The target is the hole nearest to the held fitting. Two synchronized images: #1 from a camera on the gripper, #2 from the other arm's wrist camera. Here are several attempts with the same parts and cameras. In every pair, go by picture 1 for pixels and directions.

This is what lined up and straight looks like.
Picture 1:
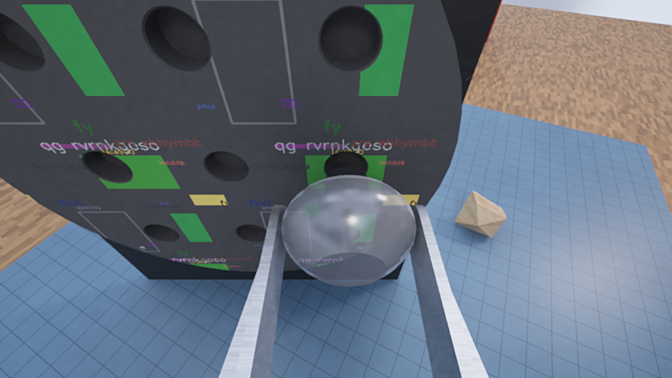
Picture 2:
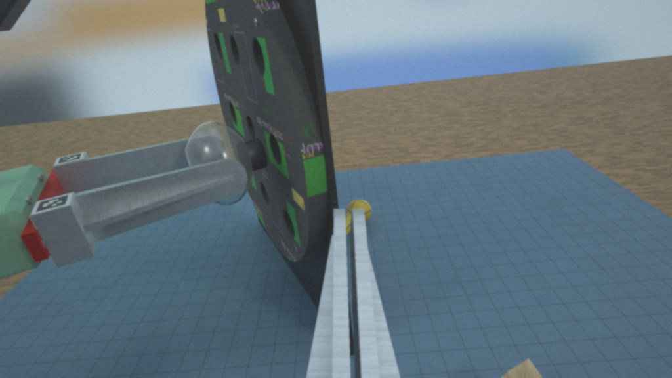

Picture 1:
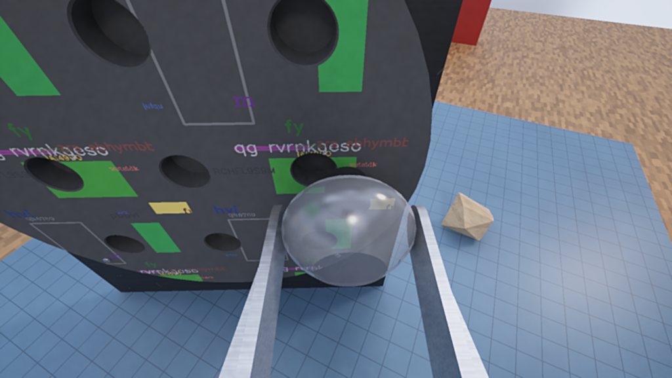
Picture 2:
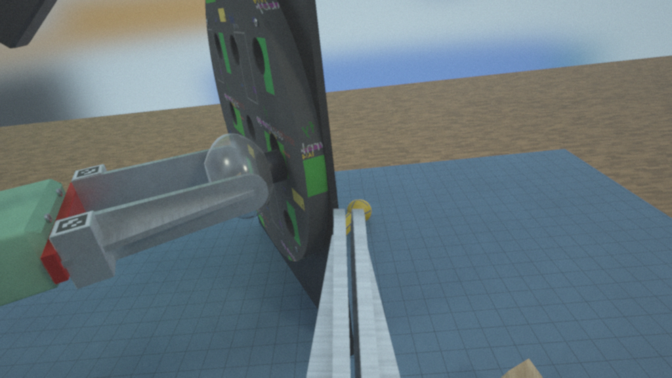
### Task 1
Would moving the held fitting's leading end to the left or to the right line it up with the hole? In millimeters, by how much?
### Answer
left, 16 mm

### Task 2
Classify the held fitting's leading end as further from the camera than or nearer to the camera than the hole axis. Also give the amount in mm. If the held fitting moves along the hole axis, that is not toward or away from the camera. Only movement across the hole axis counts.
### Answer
further, 6 mm

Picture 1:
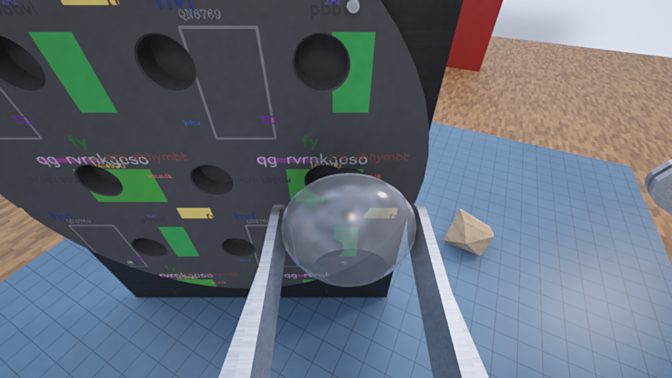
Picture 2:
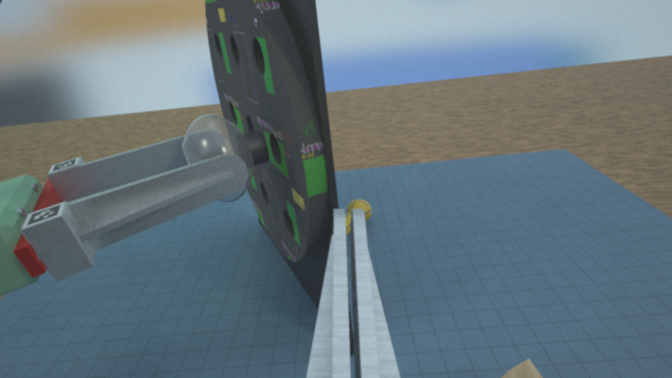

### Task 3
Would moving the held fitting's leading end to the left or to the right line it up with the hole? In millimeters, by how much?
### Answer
left, 11 mm

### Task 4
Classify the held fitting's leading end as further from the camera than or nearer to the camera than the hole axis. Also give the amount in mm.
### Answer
nearer, 8 mm

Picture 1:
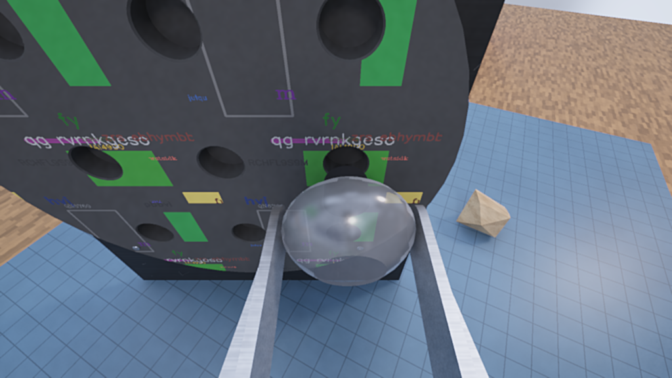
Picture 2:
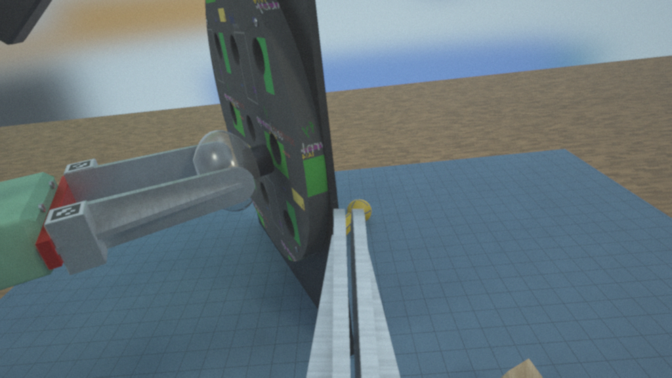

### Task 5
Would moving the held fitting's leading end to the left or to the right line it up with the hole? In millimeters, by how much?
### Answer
0 mm

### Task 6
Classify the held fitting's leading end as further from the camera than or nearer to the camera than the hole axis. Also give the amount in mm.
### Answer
further, 5 mm

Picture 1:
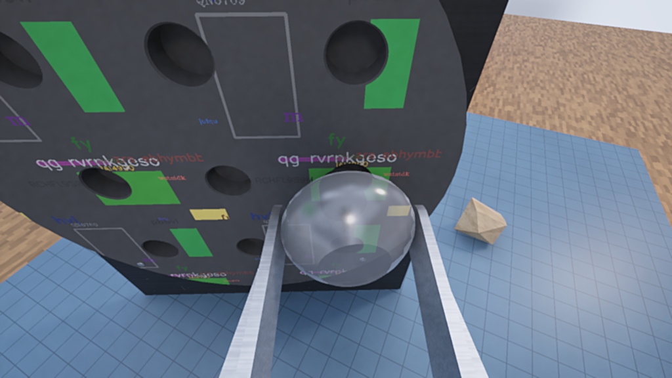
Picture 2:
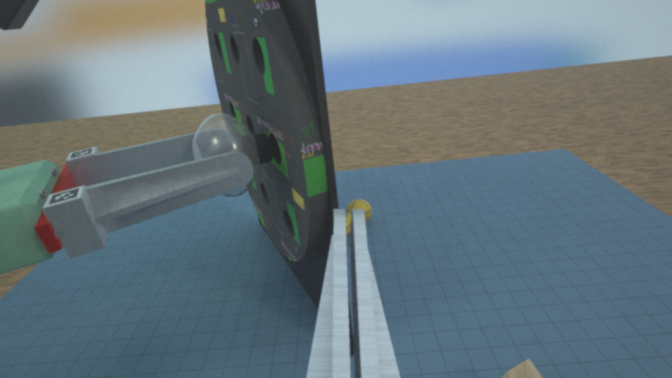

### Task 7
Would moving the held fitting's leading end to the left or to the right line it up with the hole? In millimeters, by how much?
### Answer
right, 5 mm

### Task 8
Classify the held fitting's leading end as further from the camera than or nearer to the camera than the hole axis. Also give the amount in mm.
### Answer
nearer, 1 mm
